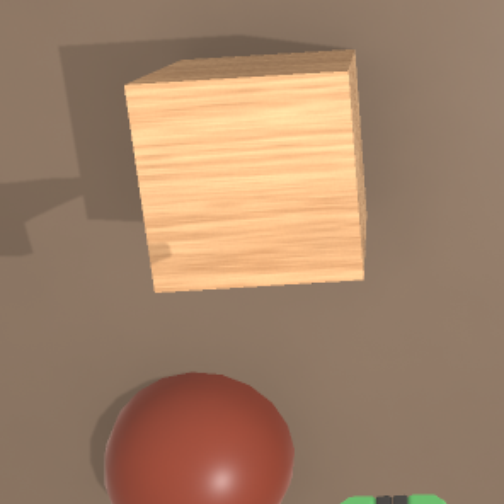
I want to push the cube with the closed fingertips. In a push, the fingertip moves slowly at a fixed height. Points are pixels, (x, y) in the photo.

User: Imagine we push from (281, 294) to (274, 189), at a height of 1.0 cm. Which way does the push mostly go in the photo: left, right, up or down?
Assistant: up

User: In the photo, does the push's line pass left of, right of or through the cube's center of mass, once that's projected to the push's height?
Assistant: Through it

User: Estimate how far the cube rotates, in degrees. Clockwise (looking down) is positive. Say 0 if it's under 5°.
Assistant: 0
